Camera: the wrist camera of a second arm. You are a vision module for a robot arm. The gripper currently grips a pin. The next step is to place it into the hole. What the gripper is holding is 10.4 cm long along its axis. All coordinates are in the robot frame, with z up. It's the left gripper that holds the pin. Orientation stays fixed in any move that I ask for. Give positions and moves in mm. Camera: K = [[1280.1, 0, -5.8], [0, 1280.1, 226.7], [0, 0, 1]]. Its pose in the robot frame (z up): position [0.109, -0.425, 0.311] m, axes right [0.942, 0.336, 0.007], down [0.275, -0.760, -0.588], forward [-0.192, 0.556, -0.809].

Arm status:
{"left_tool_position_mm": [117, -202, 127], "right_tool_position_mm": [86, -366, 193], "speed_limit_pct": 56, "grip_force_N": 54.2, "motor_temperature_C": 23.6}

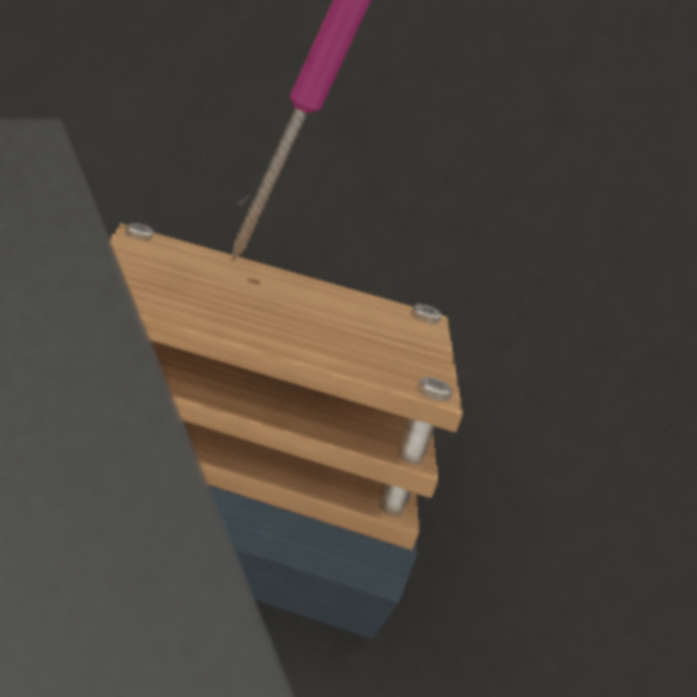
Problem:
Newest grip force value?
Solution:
54.2 N
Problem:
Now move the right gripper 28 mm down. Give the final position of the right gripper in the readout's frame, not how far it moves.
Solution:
[86, -366, 165]
